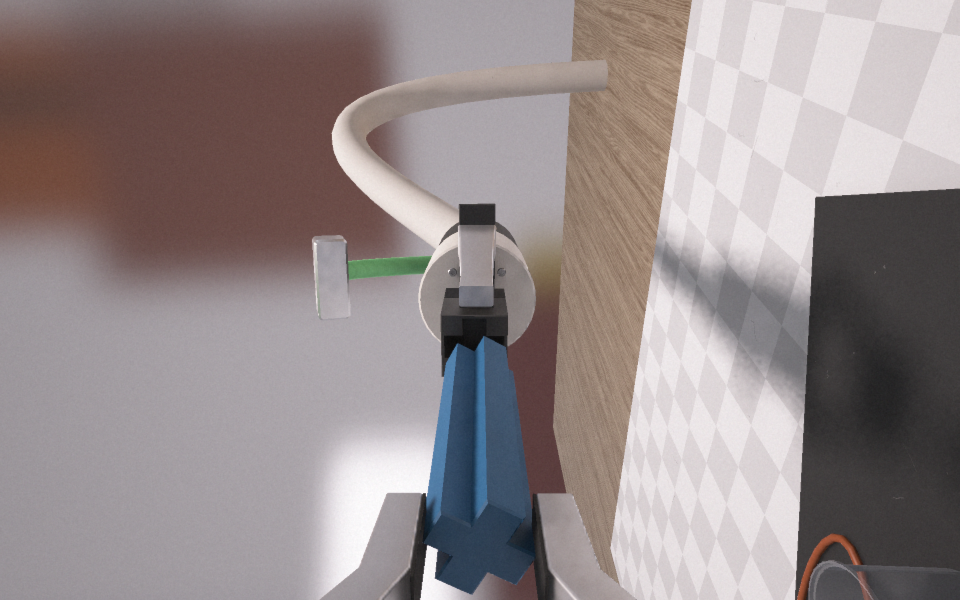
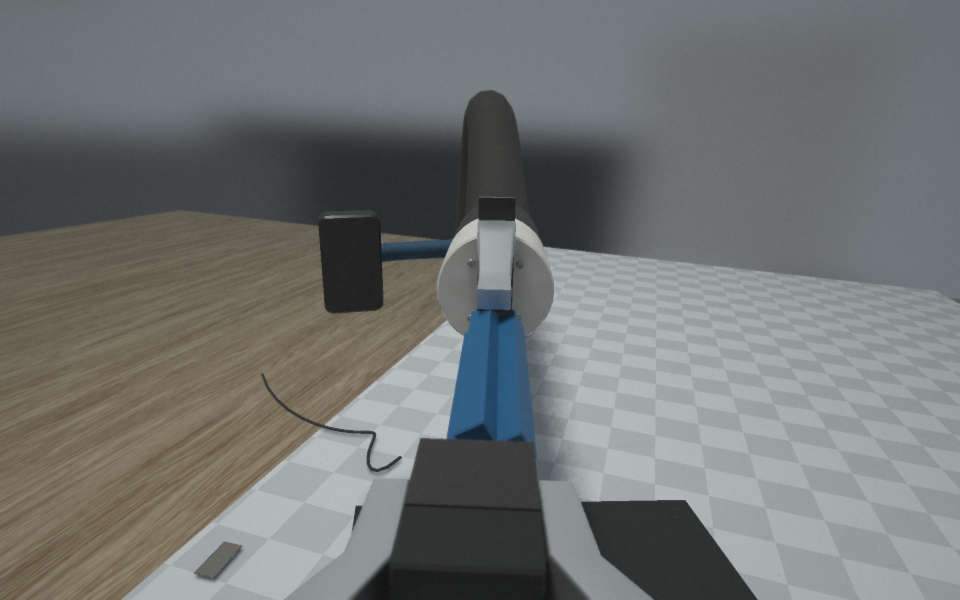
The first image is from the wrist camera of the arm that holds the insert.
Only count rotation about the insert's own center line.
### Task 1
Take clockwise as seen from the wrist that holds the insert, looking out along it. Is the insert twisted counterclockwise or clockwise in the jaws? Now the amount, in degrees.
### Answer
29° clockwise

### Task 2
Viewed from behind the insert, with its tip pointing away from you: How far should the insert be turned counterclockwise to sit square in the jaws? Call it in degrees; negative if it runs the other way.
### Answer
29
